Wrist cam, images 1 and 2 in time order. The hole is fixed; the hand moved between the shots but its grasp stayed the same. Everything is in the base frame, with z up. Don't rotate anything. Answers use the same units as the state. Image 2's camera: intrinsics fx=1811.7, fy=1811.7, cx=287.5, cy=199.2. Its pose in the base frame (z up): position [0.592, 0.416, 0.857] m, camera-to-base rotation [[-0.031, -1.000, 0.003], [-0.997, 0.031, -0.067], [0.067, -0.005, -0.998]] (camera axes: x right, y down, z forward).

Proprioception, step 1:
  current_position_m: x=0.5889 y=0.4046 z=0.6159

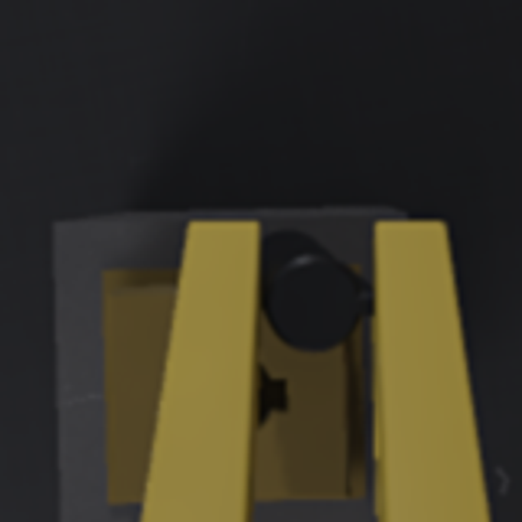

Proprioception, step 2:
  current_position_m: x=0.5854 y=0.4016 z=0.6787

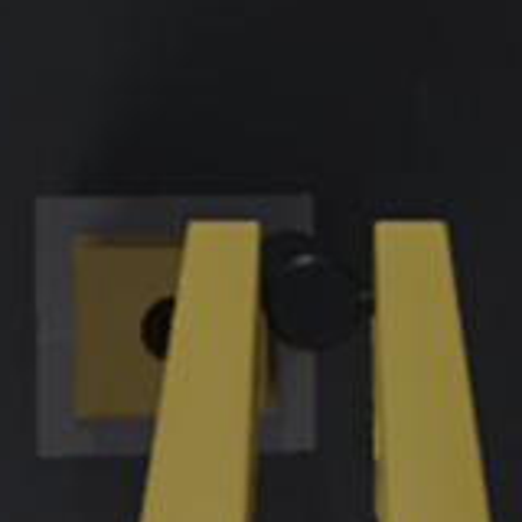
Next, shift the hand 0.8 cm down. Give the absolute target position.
x=0.5854 y=0.4016 z=0.6707

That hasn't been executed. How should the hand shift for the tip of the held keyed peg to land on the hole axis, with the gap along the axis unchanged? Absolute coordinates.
x=0.5749 y=0.4140 z=0.6787

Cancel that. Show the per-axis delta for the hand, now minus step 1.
x=-0.0035 y=-0.0030 z=0.0628

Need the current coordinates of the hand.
x=0.5854 y=0.4016 z=0.6787
